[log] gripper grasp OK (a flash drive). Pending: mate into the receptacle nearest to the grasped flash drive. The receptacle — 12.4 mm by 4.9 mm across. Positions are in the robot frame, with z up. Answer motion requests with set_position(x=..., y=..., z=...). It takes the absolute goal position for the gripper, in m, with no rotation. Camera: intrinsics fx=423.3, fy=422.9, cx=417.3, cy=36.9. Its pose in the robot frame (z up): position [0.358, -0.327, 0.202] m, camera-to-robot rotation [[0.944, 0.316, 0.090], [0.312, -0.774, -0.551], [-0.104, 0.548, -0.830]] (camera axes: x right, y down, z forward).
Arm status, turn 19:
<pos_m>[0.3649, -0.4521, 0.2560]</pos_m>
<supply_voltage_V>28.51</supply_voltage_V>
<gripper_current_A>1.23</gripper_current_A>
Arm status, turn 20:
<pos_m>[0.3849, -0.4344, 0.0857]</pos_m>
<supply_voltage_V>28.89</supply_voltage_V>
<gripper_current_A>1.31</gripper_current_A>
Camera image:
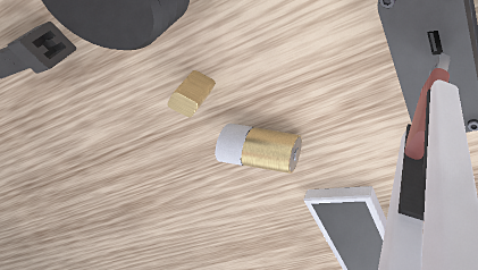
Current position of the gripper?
[0.3849, -0.4344, 0.0857]
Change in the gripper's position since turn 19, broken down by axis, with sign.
[0.0200, 0.0177, -0.1703]
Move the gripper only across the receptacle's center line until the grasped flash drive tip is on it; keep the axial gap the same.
set_position(x=0.3804, y=-0.4294, z=0.0857)
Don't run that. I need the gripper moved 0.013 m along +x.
set_position(x=0.3979, y=-0.4344, z=0.0857)
